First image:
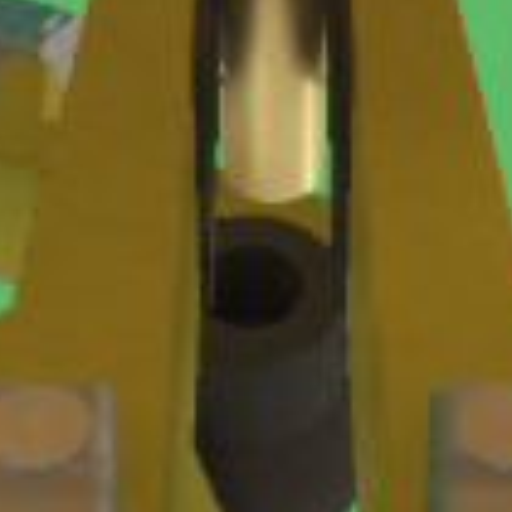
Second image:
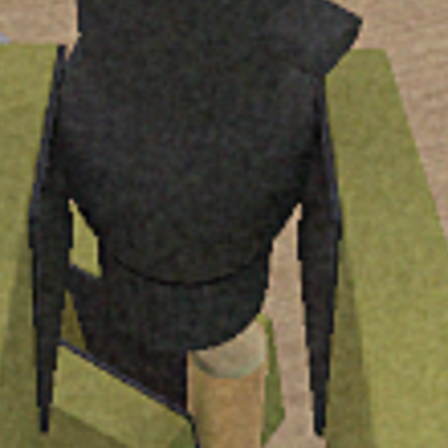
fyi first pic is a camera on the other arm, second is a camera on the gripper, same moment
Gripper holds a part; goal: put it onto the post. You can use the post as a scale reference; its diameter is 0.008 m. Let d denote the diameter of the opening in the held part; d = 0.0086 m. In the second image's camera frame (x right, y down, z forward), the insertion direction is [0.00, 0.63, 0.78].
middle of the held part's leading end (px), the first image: [250, 285]
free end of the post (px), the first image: [273, 171]
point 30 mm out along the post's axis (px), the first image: [273, 394]
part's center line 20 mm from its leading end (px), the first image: [252, 423]
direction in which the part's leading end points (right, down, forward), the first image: [0.00, -0.76, -0.65]
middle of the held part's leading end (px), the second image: [184, 279]
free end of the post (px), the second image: [227, 339]
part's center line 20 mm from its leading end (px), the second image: [186, 150]
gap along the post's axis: 9.7 mm
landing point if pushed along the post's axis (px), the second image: [185, 332]
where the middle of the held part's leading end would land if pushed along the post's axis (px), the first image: [249, 206]

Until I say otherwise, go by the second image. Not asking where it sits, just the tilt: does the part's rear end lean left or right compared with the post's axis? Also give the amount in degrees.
1° right

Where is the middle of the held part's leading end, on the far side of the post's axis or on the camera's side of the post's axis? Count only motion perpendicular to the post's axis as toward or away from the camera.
far side

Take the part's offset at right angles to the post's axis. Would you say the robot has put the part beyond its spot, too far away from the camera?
Yes

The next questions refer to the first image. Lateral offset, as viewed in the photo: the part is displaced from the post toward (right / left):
Left

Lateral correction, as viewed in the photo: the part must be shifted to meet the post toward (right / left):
Right
